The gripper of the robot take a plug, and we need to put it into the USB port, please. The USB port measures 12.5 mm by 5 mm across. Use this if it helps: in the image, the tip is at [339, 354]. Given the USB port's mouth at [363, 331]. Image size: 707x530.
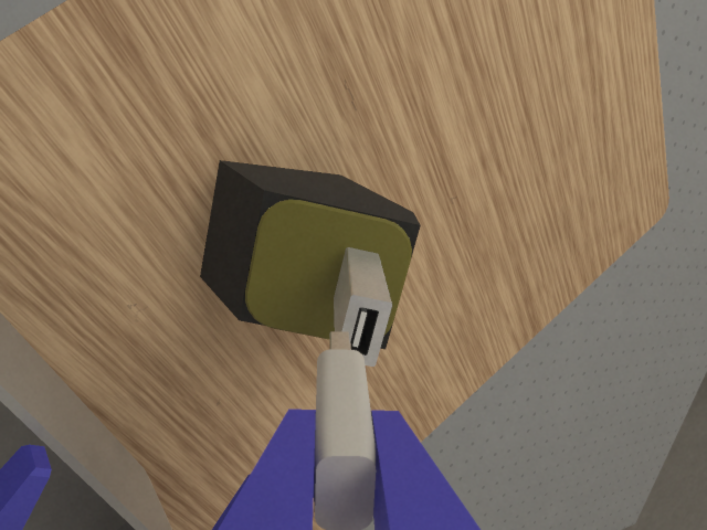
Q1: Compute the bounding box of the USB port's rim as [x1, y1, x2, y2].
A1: [347, 306, 379, 355]

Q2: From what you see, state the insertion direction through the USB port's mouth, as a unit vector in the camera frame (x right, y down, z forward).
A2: [-0.04, -0.33, 0.94]

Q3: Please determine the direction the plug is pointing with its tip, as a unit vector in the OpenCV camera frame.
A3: [-0.04, -0.33, 0.94]

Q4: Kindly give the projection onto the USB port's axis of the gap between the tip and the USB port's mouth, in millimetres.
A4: 10.0 mm

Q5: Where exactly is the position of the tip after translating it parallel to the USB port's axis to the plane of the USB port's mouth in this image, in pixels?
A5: [338, 336]

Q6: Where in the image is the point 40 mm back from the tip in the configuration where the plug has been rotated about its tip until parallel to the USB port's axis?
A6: [343, 461]

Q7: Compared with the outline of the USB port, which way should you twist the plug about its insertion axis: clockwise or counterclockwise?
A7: Twist it clockwise.

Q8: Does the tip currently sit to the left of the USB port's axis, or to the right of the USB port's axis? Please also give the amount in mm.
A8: Left, 6.3 mm

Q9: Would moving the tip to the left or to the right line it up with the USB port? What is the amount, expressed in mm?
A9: Right, 6.3 mm

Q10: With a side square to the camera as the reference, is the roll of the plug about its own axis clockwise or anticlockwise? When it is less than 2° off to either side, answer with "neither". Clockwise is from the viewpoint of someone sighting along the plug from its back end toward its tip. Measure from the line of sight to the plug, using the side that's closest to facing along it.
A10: Clockwise

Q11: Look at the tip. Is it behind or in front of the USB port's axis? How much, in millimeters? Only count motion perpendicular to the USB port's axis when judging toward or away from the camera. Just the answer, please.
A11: Behind, 0.7 mm

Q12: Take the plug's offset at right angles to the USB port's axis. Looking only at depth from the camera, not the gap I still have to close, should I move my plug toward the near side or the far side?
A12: Toward the near side.
